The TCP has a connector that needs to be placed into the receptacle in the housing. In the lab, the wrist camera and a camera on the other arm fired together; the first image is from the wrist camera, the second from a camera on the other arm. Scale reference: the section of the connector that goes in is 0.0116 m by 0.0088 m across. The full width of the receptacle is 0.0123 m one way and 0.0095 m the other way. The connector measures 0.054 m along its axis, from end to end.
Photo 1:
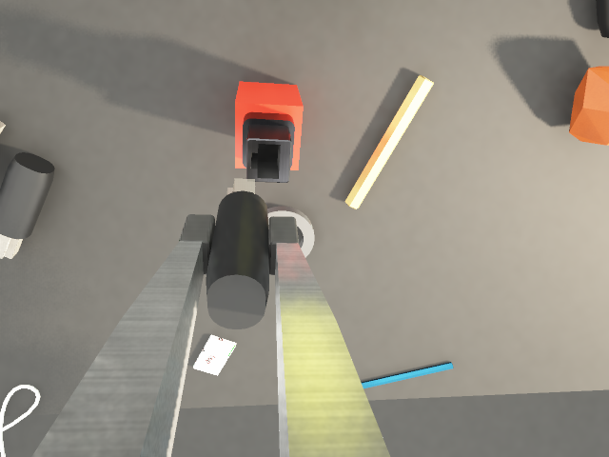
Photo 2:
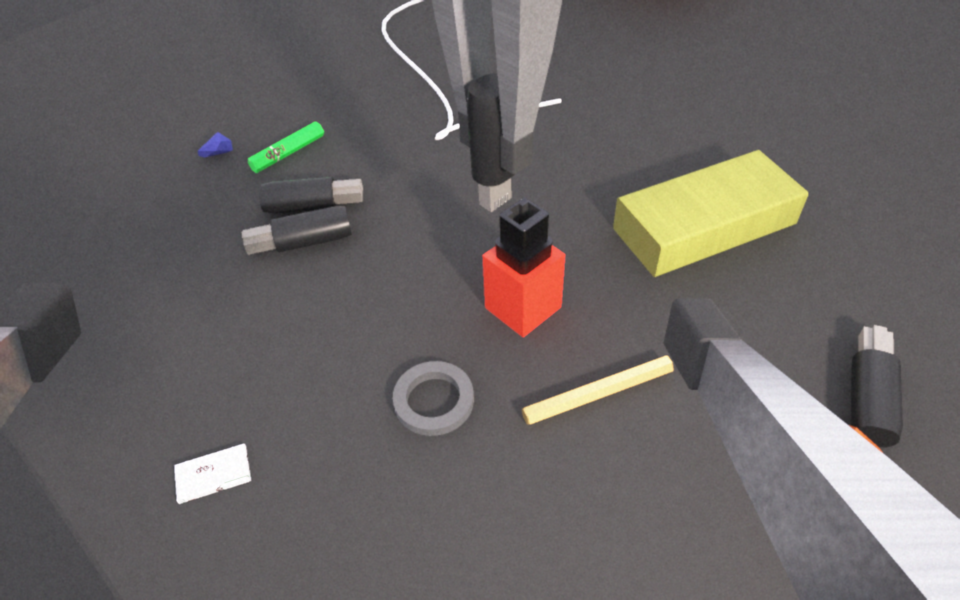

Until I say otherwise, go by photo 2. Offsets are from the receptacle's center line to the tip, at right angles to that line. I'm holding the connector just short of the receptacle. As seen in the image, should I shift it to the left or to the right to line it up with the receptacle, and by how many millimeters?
To the right, 11.6 mm
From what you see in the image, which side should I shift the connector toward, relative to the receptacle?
The right
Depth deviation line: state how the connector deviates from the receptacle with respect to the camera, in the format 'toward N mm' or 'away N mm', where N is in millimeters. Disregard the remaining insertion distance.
toward 0.9 mm
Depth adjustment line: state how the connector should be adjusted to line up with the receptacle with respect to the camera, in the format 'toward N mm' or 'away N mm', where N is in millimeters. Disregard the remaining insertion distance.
away 0.9 mm
